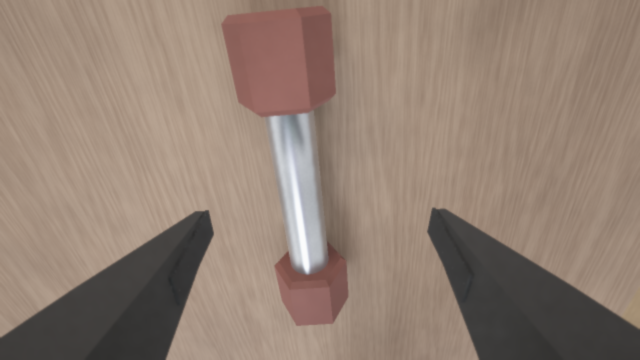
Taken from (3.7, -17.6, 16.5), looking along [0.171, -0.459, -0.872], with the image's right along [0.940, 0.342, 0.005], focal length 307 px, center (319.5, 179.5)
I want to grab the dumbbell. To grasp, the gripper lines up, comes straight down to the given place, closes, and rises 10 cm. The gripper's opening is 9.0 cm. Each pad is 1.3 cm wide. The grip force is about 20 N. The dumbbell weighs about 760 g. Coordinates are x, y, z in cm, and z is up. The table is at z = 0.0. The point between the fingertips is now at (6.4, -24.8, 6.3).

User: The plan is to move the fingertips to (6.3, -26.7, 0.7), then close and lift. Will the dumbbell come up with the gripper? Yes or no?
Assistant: Yes

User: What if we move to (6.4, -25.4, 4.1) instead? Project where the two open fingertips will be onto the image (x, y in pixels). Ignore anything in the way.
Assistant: (222, 204) and (409, 202)

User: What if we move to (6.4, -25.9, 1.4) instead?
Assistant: (234, 183) and (393, 181)

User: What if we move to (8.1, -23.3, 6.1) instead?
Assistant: (263, 202) and (486, 199)

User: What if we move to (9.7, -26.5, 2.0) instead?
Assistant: (286, 214) and (441, 212)

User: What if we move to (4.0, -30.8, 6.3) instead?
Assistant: (141, 300) and (325, 298)

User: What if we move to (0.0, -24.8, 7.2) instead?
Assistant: (24, 188) and (279, 185)

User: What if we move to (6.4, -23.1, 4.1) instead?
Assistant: (233, 163) and (433, 161)
